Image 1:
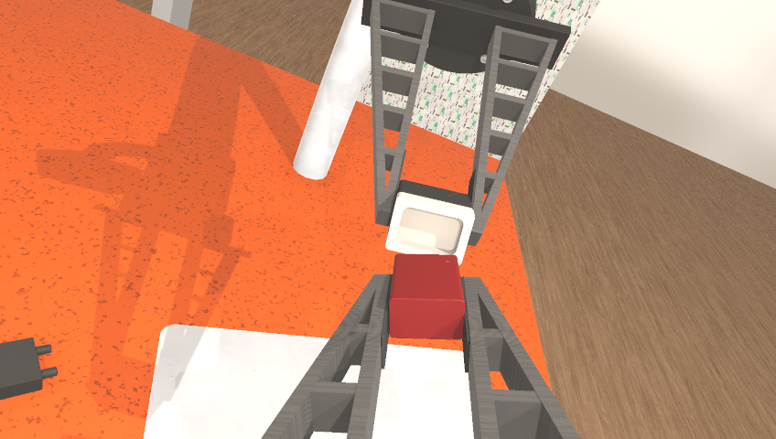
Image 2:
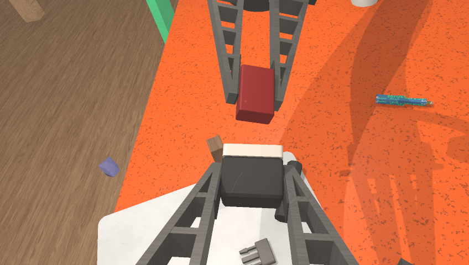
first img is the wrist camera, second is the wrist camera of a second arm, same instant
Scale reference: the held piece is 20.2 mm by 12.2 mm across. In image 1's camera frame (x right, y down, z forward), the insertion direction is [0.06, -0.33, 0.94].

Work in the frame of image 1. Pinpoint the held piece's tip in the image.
(425, 271)
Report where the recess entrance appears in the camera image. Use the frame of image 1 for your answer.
(429, 231)
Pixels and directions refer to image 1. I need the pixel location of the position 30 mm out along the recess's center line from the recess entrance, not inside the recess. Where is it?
(430, 264)
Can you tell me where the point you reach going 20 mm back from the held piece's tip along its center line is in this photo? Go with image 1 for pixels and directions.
(426, 299)
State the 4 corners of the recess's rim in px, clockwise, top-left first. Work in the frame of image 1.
(403, 205), (465, 220), (454, 256), (394, 243)
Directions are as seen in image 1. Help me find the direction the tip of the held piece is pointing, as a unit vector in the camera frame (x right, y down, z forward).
[0.06, -0.33, 0.94]
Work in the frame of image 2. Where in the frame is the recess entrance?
(252, 153)
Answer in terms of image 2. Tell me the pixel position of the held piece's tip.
(254, 117)
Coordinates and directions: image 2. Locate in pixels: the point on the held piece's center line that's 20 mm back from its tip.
(255, 88)
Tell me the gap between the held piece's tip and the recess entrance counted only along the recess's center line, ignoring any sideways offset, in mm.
24.2
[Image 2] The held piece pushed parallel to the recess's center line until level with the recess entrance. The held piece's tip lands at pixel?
(253, 156)
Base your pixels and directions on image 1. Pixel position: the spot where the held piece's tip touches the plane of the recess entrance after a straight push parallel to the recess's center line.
(425, 244)
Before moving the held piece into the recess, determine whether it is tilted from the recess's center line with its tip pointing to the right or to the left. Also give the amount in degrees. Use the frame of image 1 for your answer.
0.0°
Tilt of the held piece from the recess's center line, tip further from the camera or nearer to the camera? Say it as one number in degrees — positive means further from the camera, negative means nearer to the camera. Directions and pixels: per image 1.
0.0
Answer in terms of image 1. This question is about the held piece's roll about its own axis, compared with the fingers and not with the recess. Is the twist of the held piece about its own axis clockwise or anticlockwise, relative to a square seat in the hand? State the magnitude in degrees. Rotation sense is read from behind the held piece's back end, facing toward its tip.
0.0°
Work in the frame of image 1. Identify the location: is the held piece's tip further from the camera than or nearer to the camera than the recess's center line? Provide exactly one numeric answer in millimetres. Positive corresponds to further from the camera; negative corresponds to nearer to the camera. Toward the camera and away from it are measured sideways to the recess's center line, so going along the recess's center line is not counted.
4.9
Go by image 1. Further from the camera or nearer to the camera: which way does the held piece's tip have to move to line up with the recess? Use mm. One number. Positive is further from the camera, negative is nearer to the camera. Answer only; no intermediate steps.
-4.9
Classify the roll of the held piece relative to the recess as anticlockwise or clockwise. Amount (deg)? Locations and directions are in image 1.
12.8° anticlockwise
